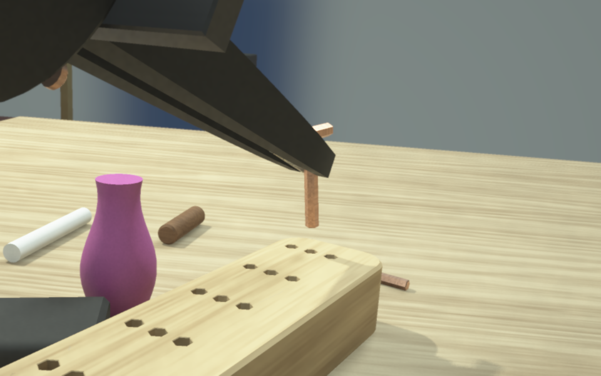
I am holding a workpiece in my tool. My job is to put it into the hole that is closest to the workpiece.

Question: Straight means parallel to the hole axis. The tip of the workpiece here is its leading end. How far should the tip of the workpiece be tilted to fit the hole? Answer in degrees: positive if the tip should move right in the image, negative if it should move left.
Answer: -5°
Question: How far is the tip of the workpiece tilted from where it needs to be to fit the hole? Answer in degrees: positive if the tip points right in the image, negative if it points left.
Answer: +5°
